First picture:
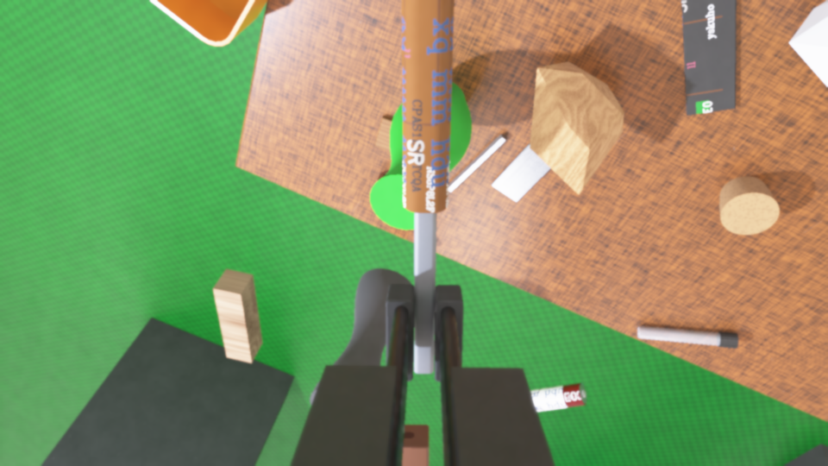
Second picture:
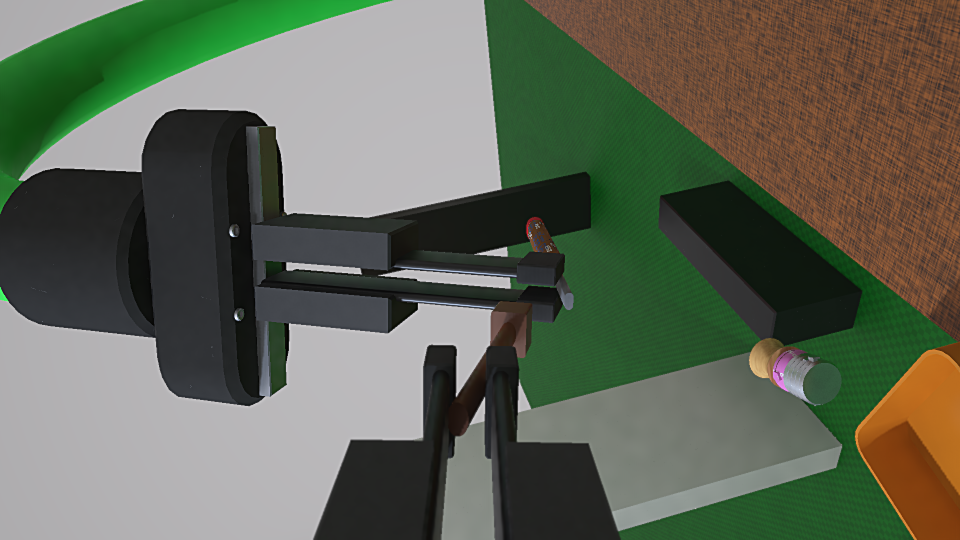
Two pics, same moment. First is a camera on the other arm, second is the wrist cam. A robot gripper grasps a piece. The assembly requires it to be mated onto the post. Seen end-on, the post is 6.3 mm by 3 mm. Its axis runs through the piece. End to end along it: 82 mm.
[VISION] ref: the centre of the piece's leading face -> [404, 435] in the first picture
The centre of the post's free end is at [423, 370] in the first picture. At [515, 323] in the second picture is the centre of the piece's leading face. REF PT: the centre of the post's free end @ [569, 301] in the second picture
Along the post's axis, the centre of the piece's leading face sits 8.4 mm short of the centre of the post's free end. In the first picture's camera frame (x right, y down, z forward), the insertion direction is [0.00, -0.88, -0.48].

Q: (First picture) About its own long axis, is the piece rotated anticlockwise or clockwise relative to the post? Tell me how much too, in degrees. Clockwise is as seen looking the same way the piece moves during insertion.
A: Anticlockwise, 0.3 degrees

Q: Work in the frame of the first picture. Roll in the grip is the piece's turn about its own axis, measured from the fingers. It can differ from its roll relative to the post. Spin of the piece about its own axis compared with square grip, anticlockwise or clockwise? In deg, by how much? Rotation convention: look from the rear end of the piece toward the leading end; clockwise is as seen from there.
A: Anticlockwise, 0.2 degrees

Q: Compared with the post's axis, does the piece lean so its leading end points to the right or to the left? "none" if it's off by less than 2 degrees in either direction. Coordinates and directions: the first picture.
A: none

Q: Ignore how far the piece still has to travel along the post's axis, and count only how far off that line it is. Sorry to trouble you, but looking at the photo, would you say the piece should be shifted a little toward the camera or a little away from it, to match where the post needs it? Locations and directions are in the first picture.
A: away

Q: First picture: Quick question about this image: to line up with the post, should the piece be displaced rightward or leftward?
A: It should be displaced rightward.

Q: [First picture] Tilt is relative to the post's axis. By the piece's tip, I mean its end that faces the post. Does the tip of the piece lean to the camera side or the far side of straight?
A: It leans to the far side, by 12.3°.
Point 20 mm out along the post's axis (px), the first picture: [423, 416]
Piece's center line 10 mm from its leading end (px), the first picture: [404, 463]
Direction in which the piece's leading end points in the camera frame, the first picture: [-0.01, -0.96, -0.28]
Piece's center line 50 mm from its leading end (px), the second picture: [485, 372]
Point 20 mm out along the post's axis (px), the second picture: [576, 317]
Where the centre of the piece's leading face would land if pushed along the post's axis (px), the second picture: [513, 316]
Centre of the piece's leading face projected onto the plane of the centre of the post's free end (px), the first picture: [403, 414]
